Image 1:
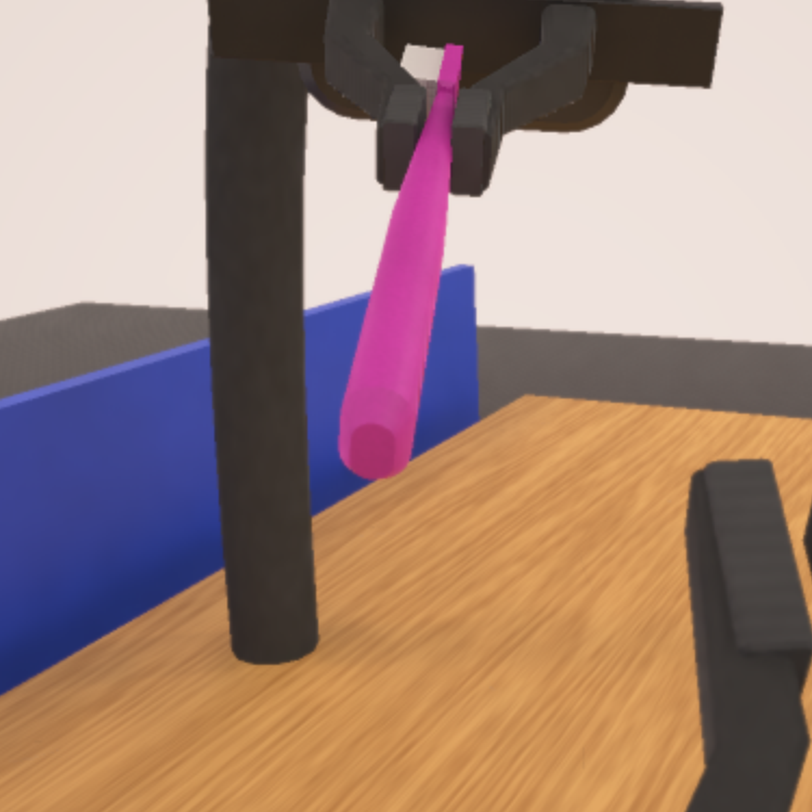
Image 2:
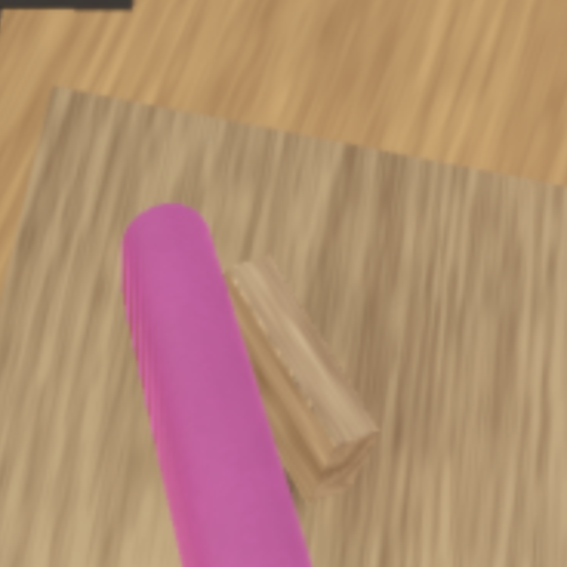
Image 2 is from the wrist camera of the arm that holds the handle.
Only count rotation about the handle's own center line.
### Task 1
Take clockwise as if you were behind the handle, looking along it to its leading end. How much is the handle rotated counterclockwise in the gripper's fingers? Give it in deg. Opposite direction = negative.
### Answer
4

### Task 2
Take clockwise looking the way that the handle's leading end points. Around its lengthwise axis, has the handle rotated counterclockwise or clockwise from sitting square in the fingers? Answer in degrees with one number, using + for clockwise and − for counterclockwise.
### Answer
-4

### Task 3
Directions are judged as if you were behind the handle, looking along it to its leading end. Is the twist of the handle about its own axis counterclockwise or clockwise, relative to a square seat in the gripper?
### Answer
counterclockwise

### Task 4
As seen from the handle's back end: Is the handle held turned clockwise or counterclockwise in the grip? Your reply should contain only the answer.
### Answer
counterclockwise
